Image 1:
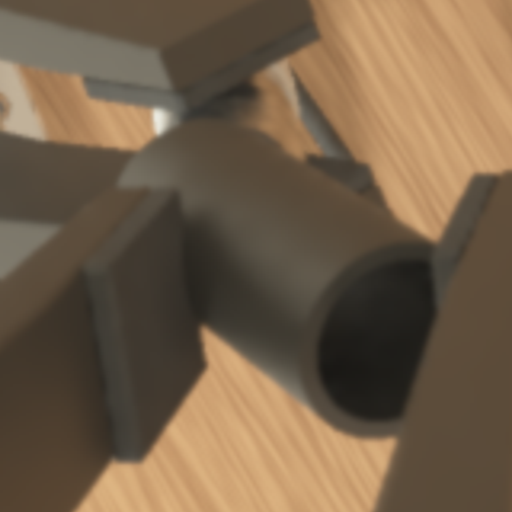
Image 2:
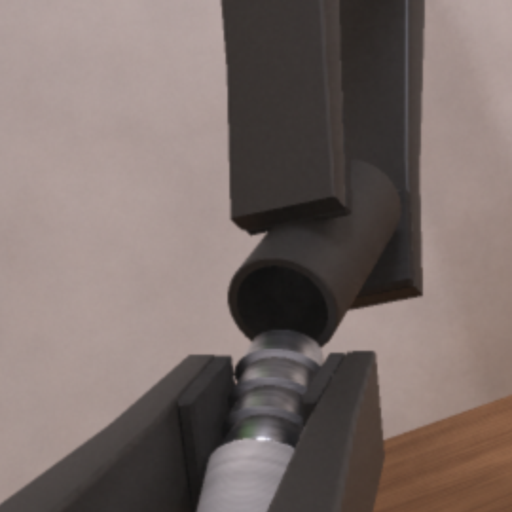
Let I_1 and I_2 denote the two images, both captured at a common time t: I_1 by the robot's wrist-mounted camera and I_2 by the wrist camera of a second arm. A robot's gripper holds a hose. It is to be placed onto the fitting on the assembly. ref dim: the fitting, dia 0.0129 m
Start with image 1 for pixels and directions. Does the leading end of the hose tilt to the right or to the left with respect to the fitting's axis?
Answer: Left
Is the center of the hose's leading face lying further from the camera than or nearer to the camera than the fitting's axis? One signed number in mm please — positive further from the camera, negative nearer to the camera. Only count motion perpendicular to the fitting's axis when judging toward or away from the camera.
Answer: 0.1
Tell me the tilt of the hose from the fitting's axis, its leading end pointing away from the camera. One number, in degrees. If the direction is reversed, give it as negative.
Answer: -1
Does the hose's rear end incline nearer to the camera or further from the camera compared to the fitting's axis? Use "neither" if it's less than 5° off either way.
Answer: neither
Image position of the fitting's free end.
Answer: (237, 178)
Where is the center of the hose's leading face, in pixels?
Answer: (199, 204)
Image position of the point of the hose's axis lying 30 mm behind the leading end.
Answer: (354, 312)
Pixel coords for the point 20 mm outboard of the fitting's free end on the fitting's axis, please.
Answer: (249, 257)
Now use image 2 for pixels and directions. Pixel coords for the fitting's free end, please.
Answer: (286, 352)
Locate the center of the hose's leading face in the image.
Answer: (282, 308)
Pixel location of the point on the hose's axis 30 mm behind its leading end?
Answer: (341, 221)
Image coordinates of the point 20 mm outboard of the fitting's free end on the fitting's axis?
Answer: (307, 250)
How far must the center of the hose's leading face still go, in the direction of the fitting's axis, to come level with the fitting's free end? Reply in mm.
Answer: 5.3 mm
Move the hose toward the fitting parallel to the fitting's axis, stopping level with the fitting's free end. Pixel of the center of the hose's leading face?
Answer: (276, 336)
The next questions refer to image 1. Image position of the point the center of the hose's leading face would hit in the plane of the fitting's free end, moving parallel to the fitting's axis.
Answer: (196, 184)
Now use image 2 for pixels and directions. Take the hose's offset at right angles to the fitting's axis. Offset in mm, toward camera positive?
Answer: 3.1 mm
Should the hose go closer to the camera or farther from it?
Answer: Farther
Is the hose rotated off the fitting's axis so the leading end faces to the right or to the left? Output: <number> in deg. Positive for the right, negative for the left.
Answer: -12
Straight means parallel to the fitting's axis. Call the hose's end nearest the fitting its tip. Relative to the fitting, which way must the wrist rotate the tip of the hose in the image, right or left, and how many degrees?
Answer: Right, 12 degrees
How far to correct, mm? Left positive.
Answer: -1.9 mm
